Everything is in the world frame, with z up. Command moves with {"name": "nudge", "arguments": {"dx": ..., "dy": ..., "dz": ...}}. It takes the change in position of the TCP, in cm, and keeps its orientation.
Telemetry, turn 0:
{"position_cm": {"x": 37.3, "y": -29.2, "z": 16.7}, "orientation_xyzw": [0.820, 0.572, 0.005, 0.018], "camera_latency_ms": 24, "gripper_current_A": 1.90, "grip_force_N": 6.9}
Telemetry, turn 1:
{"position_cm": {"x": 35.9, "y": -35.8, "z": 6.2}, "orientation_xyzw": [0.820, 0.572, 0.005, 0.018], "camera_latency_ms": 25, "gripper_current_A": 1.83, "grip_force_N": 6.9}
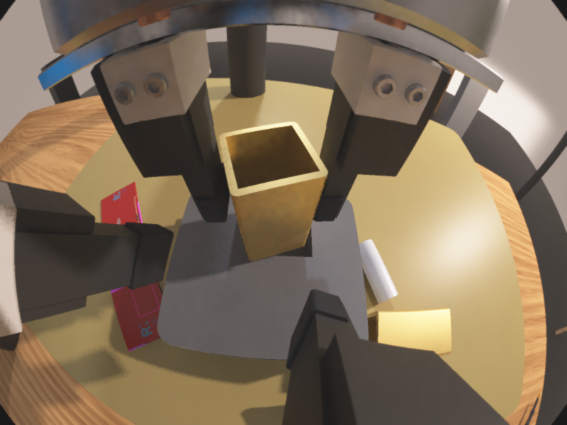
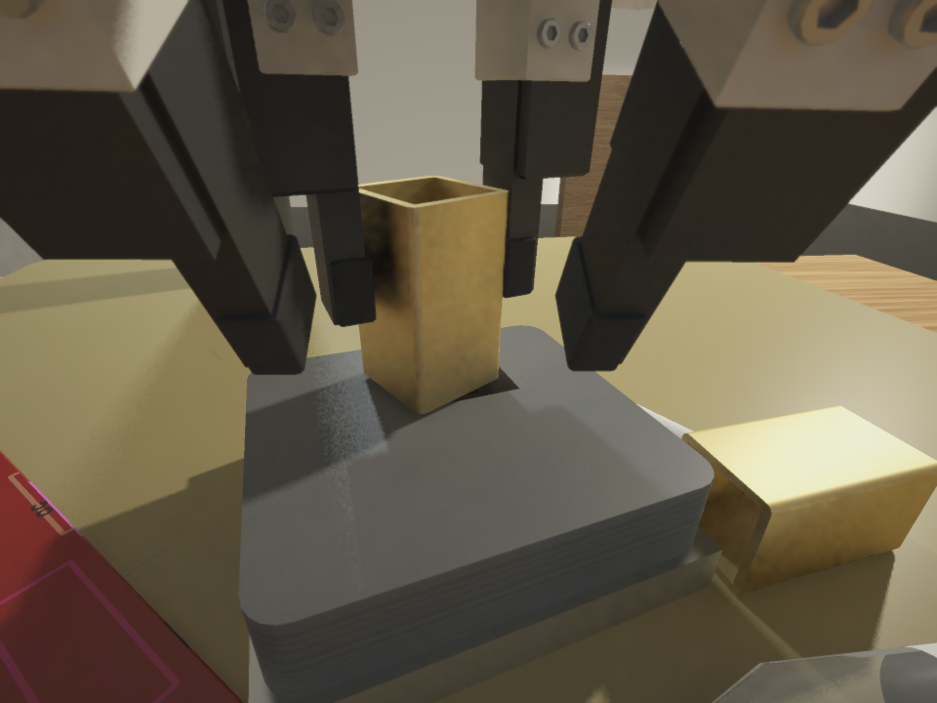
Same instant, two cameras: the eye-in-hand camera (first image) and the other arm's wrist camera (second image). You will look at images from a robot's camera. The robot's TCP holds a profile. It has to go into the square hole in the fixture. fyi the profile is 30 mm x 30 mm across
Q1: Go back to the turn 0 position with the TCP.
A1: {"name": "nudge", "arguments": {"dx": 1.4, "dy": 6.6, "dz": 10.5}}
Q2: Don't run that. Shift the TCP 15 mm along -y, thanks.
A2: {"name": "nudge", "arguments": {"dx": 0.0, "dy": -1.5, "dz": 0.0}}
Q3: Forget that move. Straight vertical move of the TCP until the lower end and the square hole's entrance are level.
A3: {"name": "nudge", "arguments": {"dx": 0.0, "dy": 0.0, "dz": -0.2}}
